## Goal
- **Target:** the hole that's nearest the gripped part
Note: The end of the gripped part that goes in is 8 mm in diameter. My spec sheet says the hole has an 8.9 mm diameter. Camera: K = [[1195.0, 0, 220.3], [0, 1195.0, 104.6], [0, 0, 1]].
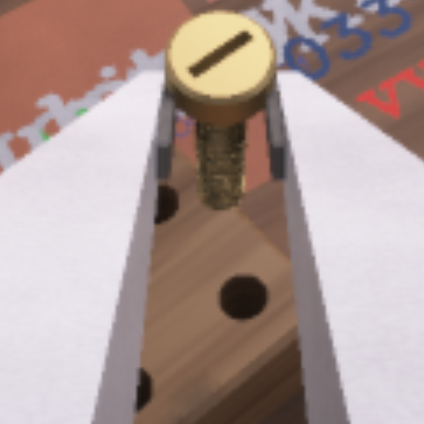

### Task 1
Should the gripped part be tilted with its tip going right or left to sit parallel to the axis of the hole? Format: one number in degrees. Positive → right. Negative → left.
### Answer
5.7
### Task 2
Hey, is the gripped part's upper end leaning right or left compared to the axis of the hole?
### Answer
right
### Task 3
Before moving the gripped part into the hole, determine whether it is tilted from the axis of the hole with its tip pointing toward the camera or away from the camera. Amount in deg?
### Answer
3.8° away
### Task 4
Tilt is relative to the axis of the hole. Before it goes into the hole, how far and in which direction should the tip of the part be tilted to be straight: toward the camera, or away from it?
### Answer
3.8° toward the camera
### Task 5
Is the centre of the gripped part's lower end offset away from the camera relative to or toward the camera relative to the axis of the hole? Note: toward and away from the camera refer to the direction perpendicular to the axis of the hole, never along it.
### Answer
away
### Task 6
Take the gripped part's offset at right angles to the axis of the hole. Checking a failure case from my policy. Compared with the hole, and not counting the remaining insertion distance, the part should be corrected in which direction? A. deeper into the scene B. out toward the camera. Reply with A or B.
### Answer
B
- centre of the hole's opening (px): (243, 297)
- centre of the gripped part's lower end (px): (220, 190)
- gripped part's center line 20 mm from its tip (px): (220, 127)
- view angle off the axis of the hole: 25.8°
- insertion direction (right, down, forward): [0.11, 0.56, 0.82]
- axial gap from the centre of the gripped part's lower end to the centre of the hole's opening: 27.2 mm
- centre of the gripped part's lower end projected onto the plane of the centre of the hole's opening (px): (237, 266)
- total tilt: 6.8°
